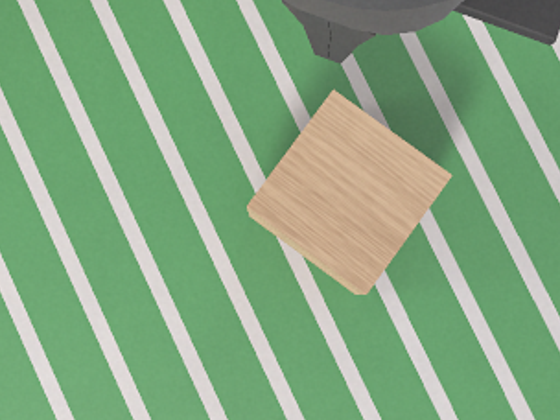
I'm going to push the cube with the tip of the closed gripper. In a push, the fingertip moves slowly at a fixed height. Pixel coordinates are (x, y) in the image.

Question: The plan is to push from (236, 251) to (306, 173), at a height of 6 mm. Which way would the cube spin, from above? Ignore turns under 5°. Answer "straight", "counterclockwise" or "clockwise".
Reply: clockwise
